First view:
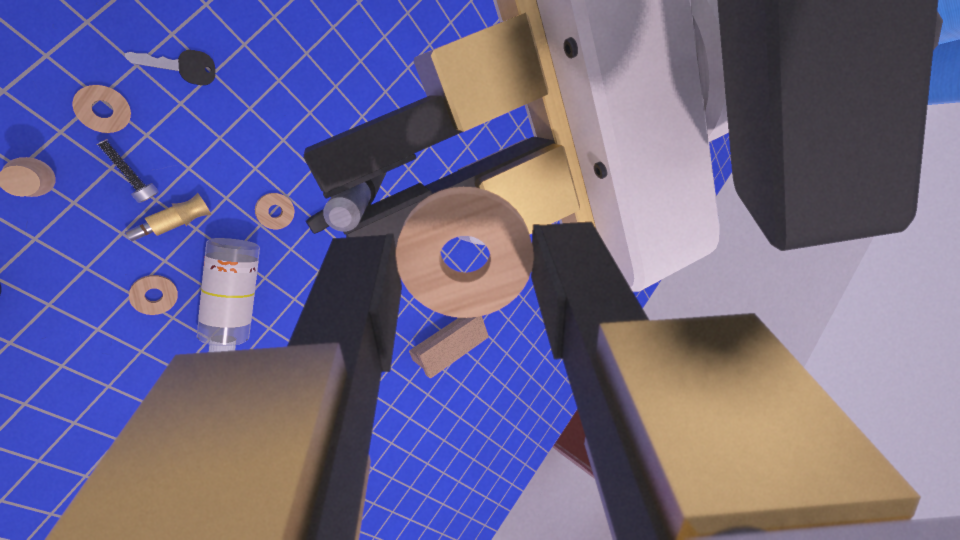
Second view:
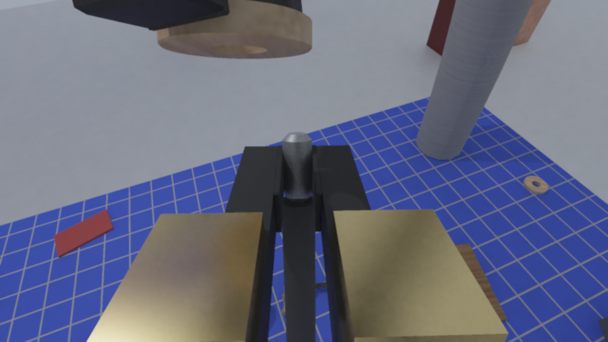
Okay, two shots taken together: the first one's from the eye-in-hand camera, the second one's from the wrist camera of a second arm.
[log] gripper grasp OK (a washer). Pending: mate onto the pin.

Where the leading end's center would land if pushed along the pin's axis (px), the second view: [246, 155]
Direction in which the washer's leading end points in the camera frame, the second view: [0.00, 0.97, 0.24]
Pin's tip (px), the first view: [340, 217]
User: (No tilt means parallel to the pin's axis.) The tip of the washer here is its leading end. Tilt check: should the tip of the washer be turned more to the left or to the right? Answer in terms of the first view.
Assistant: left
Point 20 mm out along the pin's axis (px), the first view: [321, 248]
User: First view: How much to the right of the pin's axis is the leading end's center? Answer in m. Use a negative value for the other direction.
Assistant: 0.0310
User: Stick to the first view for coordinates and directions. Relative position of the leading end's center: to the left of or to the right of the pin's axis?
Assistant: Right
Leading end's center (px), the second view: [238, 49]
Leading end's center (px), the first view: [465, 250]
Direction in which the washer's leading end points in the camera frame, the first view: [-0.02, -0.45, 0.89]
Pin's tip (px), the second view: [296, 133]
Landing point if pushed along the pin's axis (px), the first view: [462, 216]
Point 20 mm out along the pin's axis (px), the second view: [295, 68]
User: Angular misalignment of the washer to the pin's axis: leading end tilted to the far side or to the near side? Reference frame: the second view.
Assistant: Near side
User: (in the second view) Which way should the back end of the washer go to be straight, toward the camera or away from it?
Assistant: Toward the camera, by 2°.
